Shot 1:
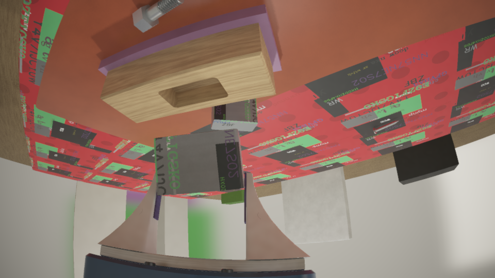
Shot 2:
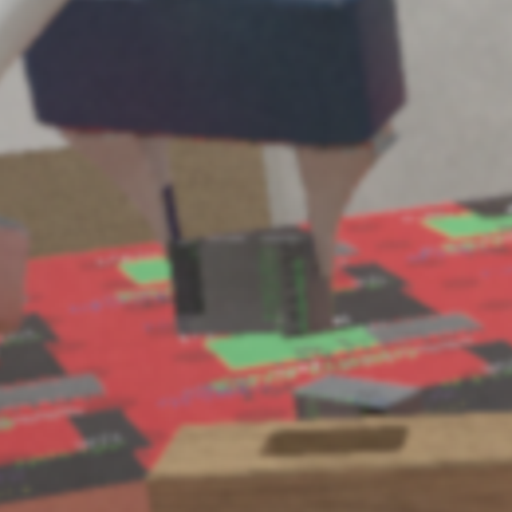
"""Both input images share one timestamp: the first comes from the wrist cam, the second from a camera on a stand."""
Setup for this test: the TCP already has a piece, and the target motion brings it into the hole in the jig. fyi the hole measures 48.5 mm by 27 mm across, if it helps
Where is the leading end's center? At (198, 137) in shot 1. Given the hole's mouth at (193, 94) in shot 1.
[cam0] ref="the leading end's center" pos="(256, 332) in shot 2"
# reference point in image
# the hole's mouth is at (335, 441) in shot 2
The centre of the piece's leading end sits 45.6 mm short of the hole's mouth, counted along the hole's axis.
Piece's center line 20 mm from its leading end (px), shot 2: (251, 270)
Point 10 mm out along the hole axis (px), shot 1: (192, 105)
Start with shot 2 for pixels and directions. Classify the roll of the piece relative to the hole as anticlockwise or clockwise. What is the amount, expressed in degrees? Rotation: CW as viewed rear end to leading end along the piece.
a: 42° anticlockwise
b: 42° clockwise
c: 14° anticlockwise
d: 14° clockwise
d
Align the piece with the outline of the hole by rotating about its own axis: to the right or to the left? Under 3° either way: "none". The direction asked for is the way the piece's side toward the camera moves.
Right
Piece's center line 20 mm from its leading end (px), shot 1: (201, 173)
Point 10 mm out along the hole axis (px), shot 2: (332, 413)
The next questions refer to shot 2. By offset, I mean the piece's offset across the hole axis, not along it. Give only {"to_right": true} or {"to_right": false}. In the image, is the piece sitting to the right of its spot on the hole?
{"to_right": false}
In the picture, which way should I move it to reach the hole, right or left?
right
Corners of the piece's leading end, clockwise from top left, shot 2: (172, 337), (209, 331), (338, 327), (307, 334)
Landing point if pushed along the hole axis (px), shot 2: (273, 464)
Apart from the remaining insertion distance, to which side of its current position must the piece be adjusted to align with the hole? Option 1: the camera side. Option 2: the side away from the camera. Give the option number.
2
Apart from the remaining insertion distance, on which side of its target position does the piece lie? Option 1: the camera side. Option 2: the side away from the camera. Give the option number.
1
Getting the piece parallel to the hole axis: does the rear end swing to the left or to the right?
Left
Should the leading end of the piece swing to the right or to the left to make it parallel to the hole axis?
Right
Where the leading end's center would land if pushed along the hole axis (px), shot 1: (202, 72)
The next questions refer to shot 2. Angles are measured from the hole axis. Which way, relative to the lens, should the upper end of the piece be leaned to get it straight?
Toward the lens
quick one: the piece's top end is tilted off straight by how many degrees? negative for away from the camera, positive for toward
-12°
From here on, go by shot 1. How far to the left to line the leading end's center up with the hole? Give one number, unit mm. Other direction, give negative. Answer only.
5.1
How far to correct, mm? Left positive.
5.1 mm
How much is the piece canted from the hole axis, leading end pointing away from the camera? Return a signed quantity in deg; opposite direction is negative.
-11
